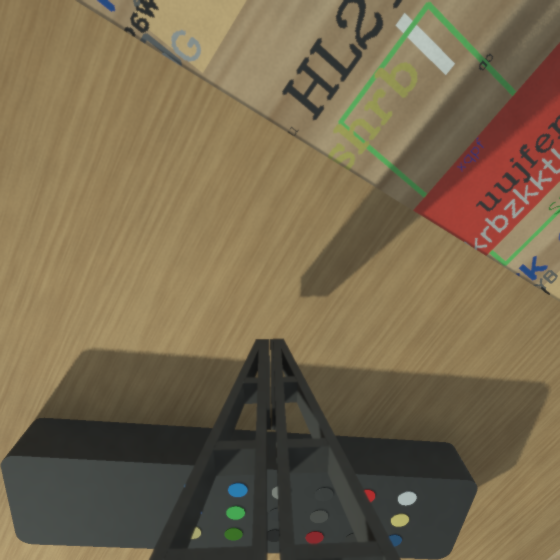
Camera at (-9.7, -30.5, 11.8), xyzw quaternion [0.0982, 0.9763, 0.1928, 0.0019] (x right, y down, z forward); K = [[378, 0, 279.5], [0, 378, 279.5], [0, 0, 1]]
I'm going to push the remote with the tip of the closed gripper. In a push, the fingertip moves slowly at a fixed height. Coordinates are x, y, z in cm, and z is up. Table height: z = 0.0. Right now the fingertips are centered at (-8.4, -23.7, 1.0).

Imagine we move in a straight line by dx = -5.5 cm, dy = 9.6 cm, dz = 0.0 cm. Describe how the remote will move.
It slides, and turns clockwise by about 15° (seen from above).

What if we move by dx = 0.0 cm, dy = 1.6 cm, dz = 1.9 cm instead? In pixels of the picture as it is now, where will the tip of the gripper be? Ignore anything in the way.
(281, 427)

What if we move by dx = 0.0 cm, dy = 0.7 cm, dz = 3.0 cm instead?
(276, 430)

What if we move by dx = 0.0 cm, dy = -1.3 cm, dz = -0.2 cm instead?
(262, 311)

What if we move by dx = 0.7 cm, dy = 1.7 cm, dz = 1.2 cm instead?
(258, 417)

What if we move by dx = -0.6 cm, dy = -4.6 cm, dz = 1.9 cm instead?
(257, 224)

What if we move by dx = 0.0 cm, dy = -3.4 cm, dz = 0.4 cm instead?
(246, 256)
